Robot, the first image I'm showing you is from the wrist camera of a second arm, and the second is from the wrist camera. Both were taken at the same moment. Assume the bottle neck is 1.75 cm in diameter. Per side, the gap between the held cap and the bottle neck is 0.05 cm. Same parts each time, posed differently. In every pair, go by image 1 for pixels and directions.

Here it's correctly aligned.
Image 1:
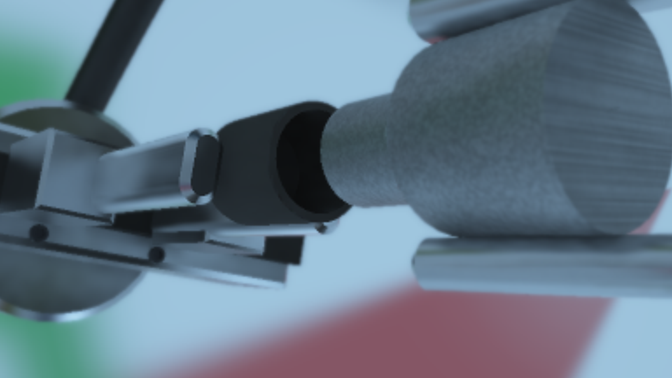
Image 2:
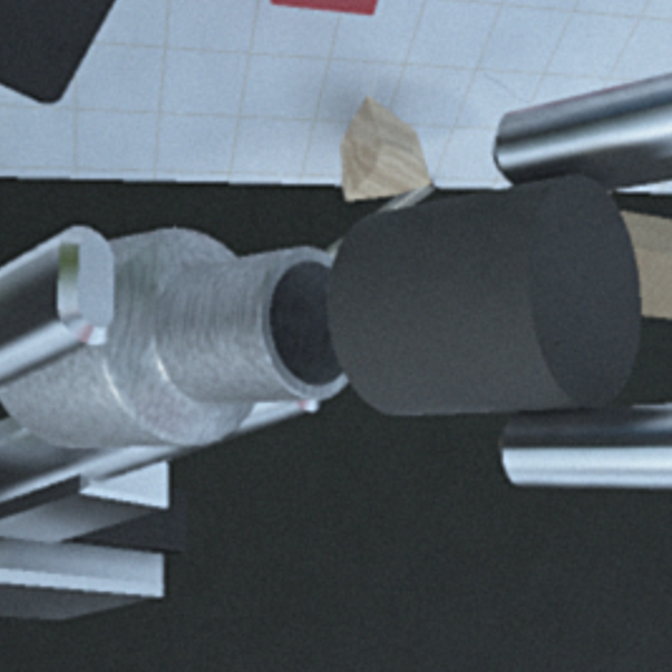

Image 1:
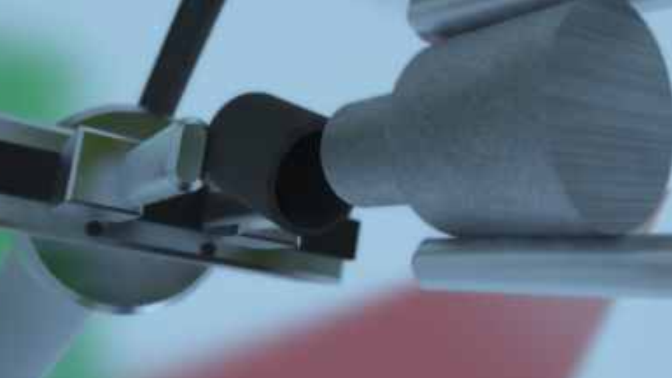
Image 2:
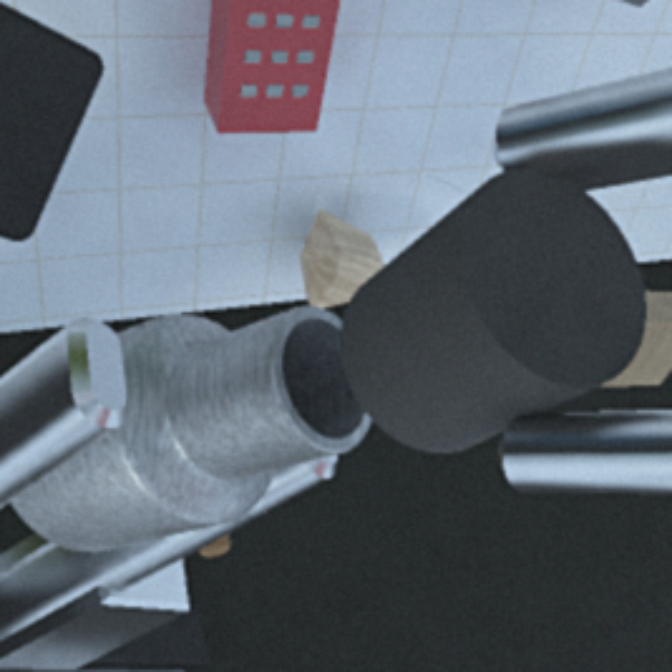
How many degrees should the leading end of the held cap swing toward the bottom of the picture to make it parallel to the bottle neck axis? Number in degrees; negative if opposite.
-21
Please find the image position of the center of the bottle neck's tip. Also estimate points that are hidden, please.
(362, 155)
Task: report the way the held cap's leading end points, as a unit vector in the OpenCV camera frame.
[0.61, 0.35, -0.71]
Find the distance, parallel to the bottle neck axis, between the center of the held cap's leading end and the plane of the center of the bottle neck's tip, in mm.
12.1 mm

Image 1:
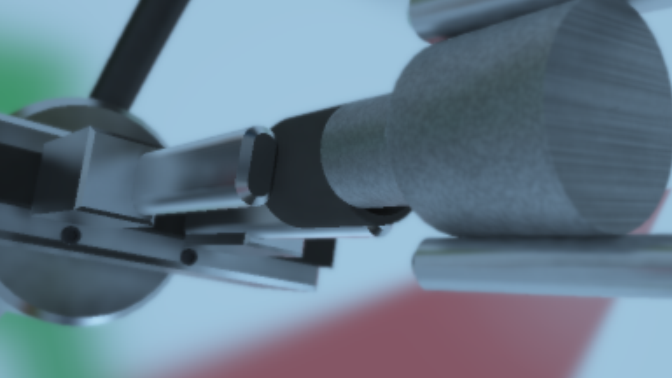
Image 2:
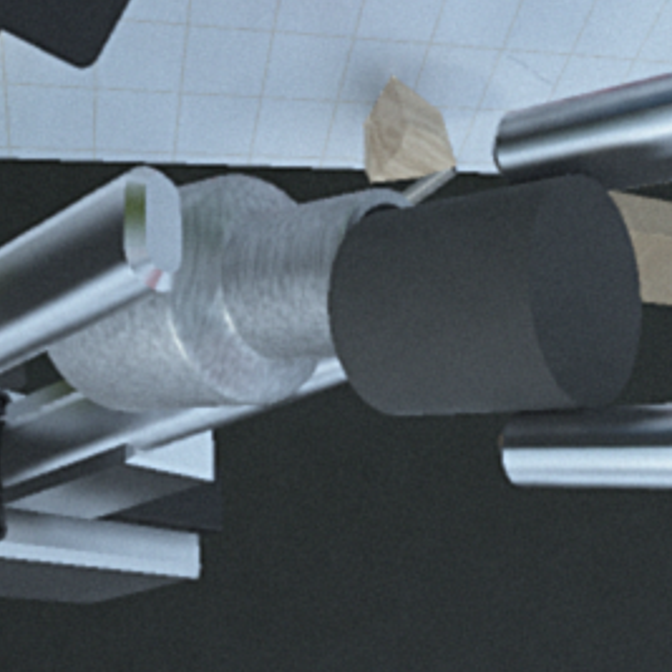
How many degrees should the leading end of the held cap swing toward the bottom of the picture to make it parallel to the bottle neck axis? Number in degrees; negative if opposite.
0
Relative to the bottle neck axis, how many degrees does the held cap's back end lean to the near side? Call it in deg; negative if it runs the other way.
0
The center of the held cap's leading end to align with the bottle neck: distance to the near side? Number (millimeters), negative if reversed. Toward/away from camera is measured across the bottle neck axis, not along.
+4.6
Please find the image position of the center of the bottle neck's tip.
(362, 155)
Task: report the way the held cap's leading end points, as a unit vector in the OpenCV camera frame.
[0.64, 0.00, -0.77]
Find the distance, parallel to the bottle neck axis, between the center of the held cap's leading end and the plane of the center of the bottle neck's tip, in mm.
0.1 mm
